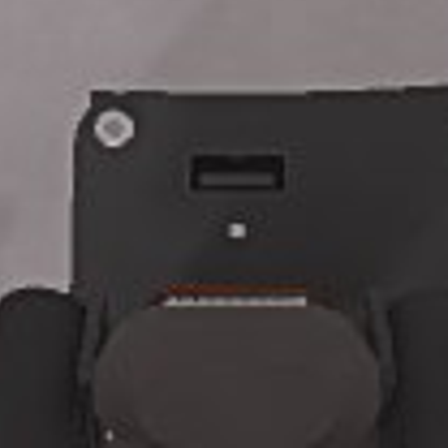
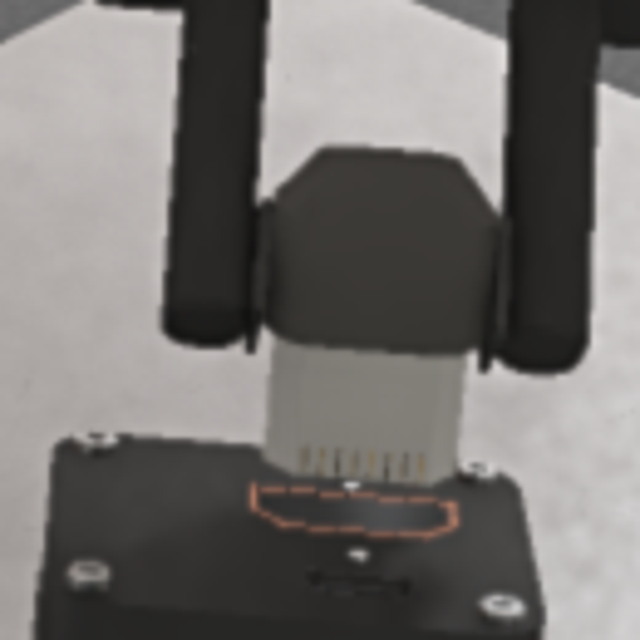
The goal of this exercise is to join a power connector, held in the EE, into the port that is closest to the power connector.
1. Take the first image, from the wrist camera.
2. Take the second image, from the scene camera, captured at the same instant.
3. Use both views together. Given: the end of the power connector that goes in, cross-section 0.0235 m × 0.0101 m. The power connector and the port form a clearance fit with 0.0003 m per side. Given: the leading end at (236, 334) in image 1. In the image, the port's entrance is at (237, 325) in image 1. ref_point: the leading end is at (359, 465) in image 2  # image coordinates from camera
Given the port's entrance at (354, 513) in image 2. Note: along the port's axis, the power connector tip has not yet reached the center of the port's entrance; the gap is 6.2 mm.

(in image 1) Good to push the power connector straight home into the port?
Yes. It's lined up and straight, so guide it straight in.
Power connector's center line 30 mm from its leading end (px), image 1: (236, 384)
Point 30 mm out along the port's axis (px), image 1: (236, 370)
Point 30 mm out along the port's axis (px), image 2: (378, 284)
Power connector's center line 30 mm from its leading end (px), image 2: (382, 234)
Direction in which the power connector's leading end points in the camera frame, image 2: [-0.08, 0.96, 0.29]
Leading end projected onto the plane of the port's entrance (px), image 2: (354, 512)
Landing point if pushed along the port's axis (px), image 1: (237, 326)
